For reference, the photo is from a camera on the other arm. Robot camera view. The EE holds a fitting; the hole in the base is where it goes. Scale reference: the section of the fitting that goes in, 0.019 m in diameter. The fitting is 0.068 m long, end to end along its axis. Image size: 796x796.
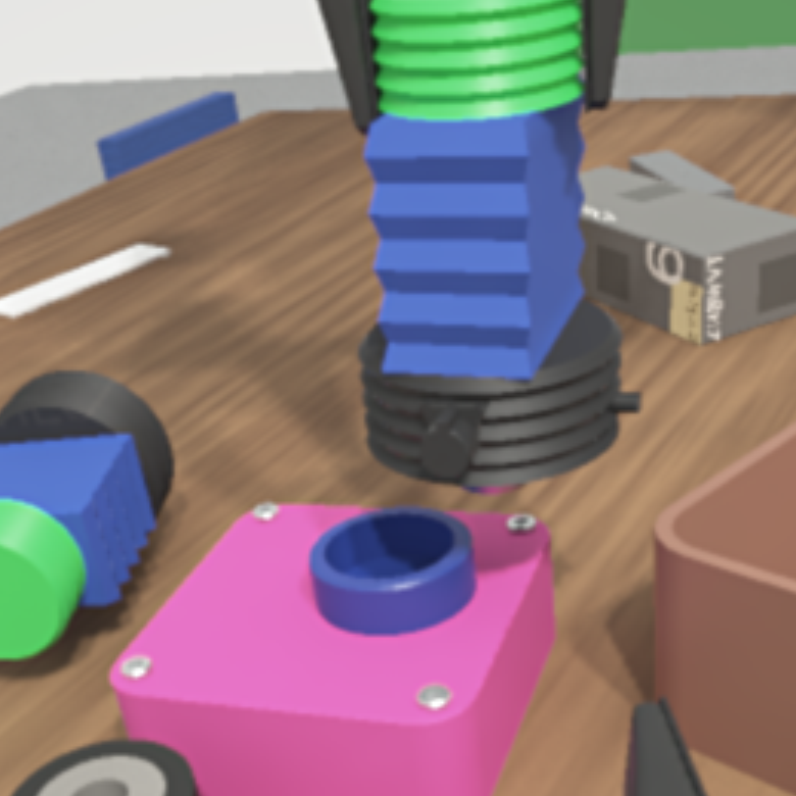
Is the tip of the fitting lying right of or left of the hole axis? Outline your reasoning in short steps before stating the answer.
Tip at [493, 476], hole at [389, 545]
Gap along the axis ≈ 9.8 mm
Pushed straight in, it lands at [497, 531]
Its miss has a component of 109.6 px right
Scale that way ≈ 6.17 px/mm
Offset = 109.6 / 6.17 = 17.8 mm
So: right
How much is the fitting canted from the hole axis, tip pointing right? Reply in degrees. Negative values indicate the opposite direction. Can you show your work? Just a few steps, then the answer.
Tip at [493, 476]
50 mm back along its center line: [481, 135]
If it were straight, that would be at [464, 137]
The difference has a component of 16.8 px right
At about 7.52 px/mm, that's 16.8 / 7.52 = 2.2 mm
Its top leans asin(2.2 / 50) = 3° that way, so its tip points left
So: -3
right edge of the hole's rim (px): [455, 537]
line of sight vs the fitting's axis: 64°
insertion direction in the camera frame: [0.13, 0.80, 0.58]
